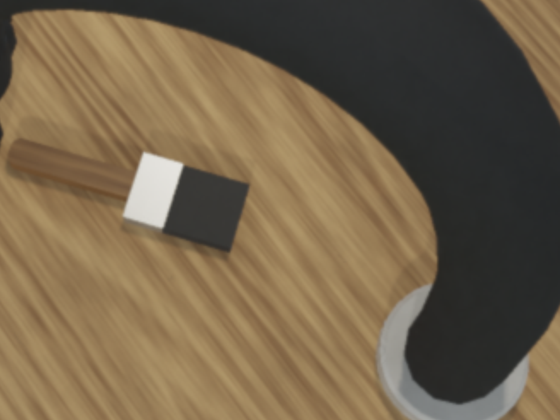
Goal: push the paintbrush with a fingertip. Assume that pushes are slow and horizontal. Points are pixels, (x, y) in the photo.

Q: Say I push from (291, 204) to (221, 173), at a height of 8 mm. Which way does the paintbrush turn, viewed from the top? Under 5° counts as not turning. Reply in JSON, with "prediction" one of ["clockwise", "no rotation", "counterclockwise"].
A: {"prediction": "counterclockwise"}

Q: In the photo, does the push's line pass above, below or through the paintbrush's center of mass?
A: Above it

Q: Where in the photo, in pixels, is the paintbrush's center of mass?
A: (143, 190)
